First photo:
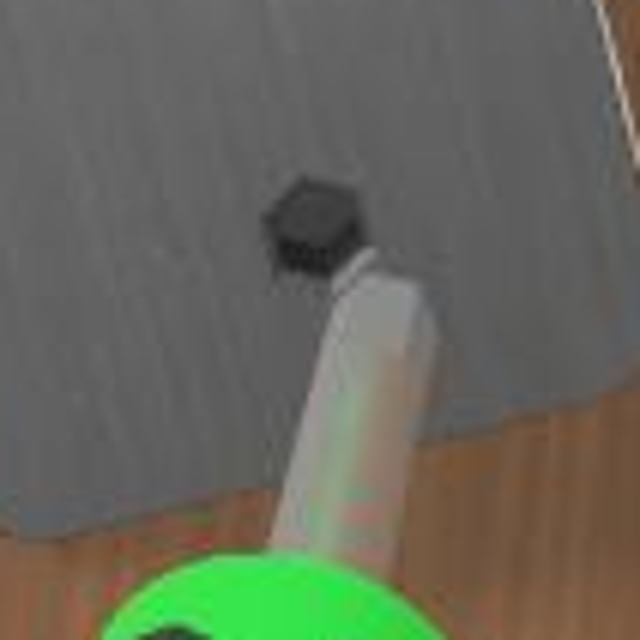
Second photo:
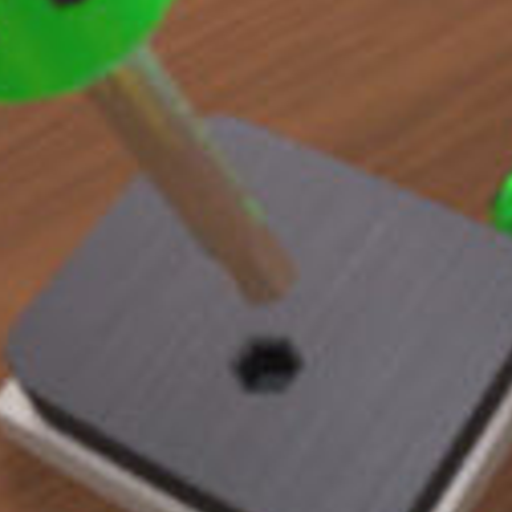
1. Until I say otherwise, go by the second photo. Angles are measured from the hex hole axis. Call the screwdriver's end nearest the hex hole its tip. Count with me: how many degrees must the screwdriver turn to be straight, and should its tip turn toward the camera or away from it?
5 degrees, away from the camera.

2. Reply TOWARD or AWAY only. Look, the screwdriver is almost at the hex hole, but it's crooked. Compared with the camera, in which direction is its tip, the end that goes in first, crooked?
TOWARD

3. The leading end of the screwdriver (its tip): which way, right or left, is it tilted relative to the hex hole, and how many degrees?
Right, 15°

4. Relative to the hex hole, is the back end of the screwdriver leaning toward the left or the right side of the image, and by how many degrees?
Toward the left side, 15 degrees

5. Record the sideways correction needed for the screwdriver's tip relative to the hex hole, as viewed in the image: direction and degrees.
Left, 15°

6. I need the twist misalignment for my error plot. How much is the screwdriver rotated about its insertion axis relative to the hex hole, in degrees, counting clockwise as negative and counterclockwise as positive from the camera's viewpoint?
6°

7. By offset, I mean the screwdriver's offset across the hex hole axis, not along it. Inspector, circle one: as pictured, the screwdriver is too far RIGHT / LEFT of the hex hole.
Right

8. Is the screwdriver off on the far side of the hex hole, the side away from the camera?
No

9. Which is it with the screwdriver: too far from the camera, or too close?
Too close to the camera, 2.5 mm.
